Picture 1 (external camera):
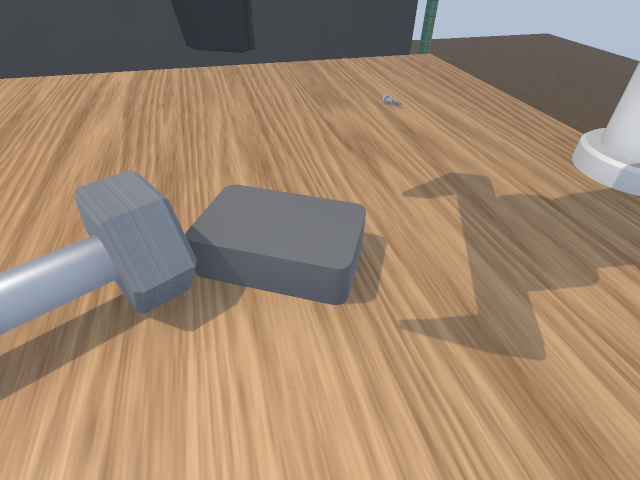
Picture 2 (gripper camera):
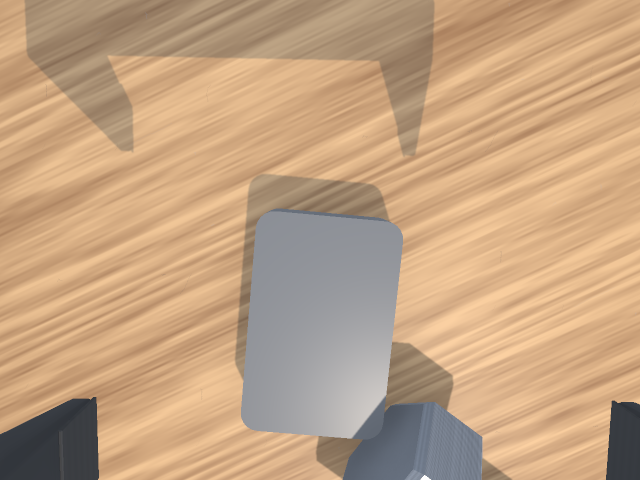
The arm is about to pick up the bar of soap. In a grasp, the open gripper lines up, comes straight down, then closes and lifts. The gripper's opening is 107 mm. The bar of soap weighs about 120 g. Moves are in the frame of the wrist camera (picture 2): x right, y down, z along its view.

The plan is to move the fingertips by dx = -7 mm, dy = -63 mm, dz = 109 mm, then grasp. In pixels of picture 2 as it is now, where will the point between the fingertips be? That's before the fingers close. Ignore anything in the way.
(321, 189)

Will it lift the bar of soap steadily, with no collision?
No

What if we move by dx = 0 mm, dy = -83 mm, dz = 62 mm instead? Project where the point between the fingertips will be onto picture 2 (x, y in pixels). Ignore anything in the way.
(342, 112)

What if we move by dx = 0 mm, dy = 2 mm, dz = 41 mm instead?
(345, 391)
